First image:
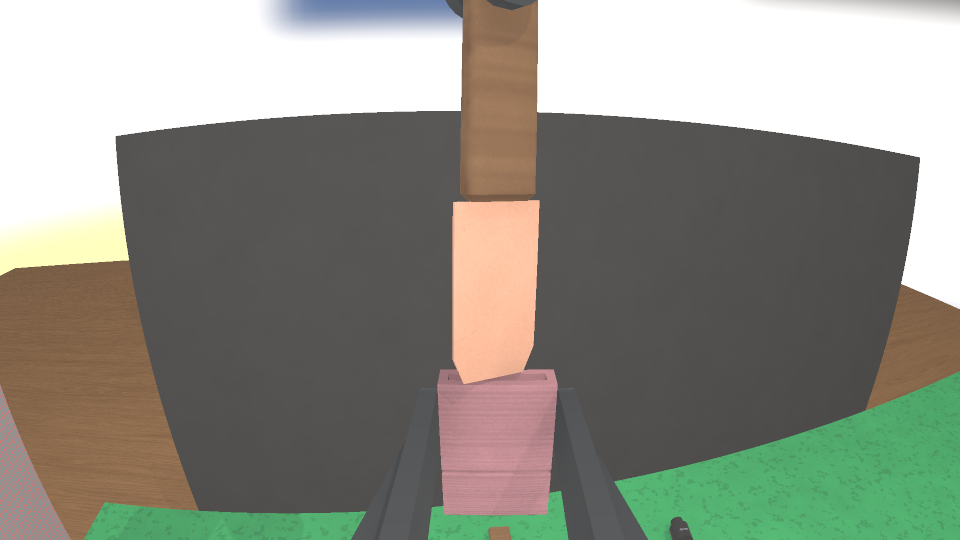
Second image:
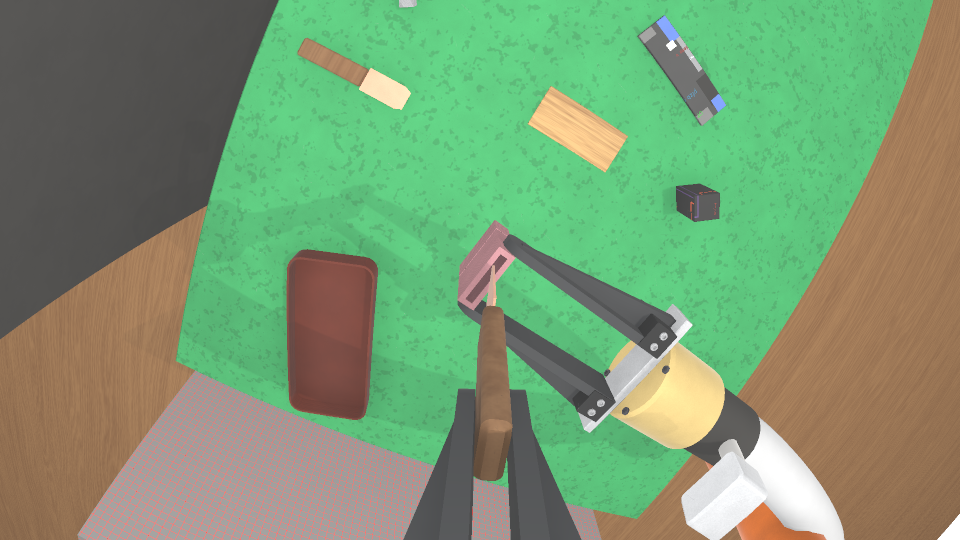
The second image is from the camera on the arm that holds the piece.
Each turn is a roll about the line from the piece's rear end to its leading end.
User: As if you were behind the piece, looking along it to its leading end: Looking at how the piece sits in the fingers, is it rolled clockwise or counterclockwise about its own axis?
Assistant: Clockwise
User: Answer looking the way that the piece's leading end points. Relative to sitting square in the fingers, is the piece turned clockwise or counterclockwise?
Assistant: Clockwise
